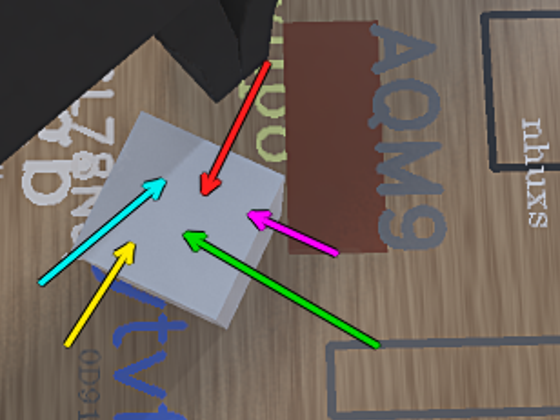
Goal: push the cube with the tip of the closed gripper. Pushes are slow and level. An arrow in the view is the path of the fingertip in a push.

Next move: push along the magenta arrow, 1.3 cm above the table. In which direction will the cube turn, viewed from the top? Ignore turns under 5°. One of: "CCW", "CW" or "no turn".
CCW
